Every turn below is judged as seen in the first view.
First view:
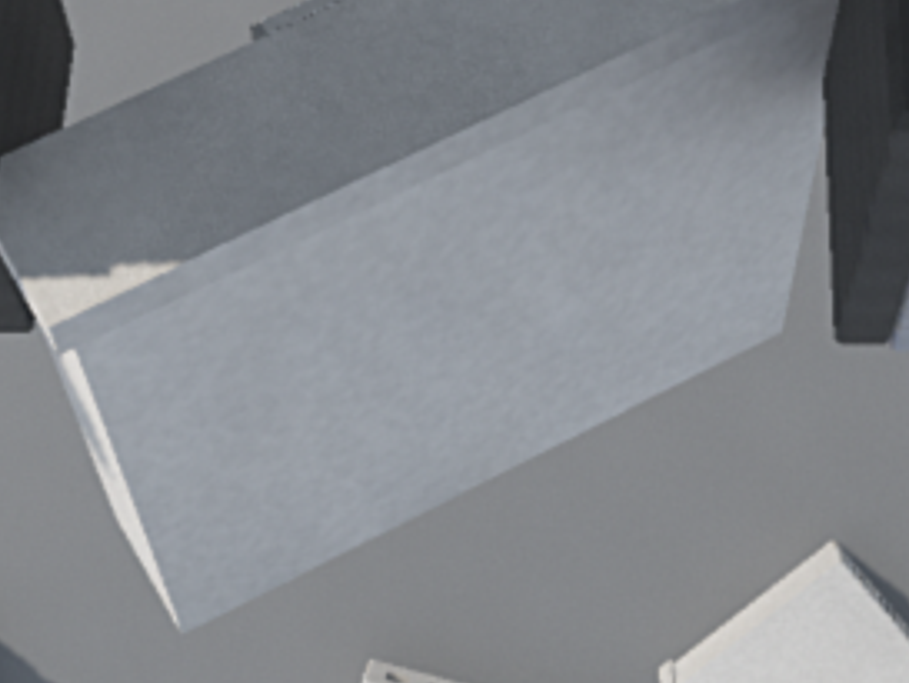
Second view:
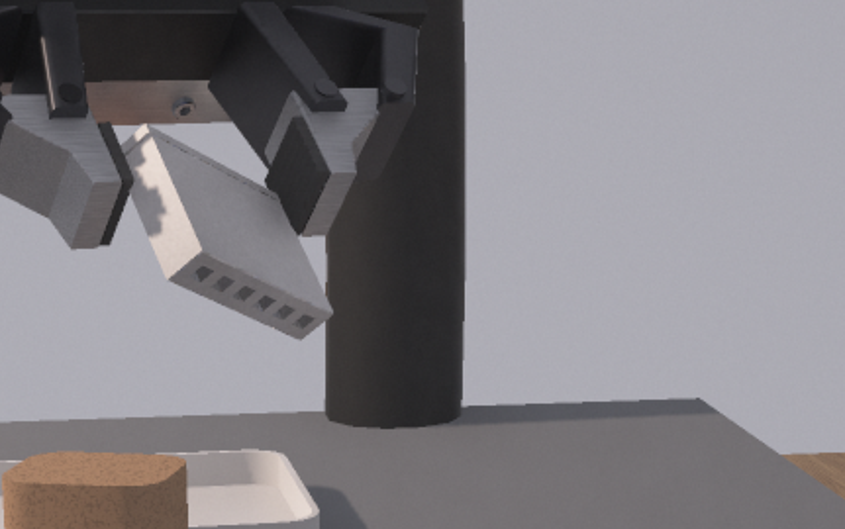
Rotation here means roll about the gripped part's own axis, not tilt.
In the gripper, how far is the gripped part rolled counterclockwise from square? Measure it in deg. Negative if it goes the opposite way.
31

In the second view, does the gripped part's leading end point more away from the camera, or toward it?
Toward

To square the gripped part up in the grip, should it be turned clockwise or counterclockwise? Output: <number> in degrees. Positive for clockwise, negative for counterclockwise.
31

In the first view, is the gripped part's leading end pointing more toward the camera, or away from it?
Away
